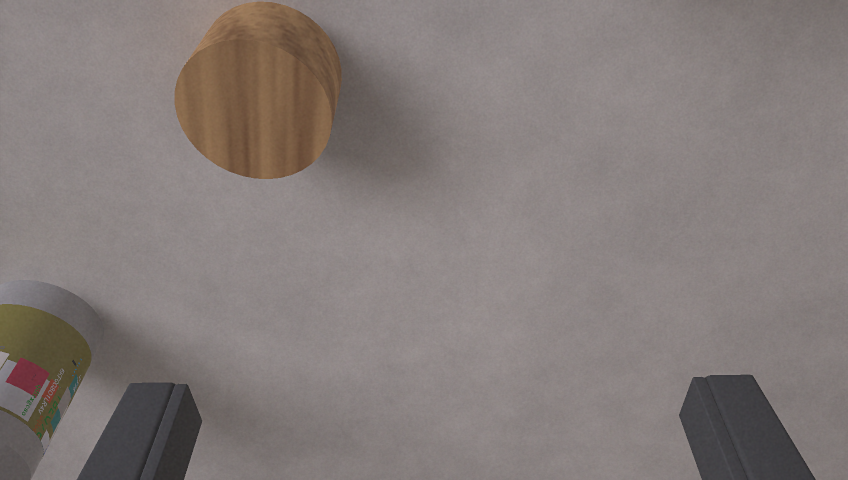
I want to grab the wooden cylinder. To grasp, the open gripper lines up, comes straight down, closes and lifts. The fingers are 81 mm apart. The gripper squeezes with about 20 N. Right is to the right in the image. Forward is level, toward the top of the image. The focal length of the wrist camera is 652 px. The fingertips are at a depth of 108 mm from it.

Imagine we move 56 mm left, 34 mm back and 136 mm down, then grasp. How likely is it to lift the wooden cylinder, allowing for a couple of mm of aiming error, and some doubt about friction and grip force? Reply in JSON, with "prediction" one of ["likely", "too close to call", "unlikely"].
{"prediction": "unlikely"}

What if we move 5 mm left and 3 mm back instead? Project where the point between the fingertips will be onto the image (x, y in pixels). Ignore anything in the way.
(410, 410)

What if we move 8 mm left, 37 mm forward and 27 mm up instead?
(362, 385)

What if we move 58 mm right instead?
(790, 399)

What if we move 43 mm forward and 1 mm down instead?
(443, 180)

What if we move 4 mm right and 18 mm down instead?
(459, 317)

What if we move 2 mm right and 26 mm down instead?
(445, 290)
